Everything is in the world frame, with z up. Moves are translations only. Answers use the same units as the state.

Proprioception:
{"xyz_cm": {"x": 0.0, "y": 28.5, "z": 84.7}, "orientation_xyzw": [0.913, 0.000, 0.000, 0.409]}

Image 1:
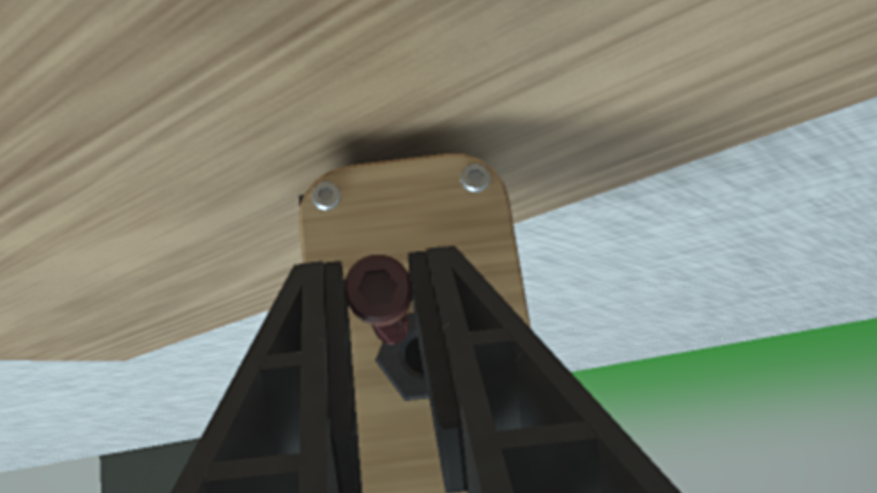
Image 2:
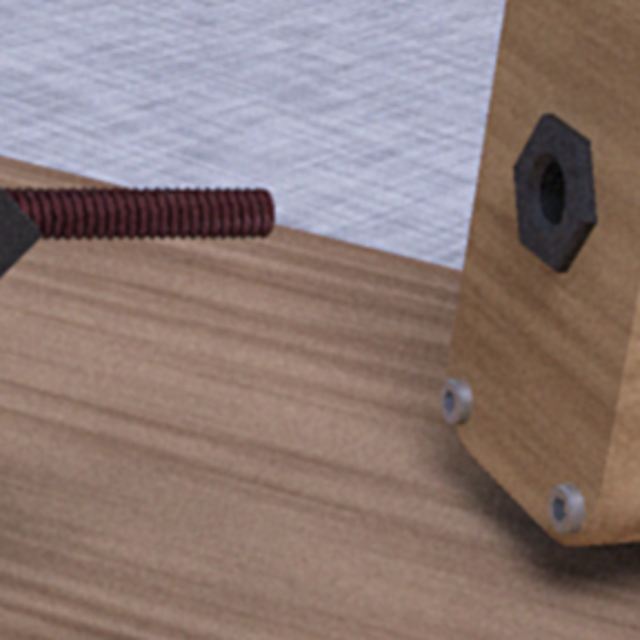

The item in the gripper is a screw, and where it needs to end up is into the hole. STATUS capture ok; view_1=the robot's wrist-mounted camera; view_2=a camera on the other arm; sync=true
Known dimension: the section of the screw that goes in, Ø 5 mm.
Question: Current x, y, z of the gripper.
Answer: {"x": 0.0, "y": 28.5, "z": 84.7}
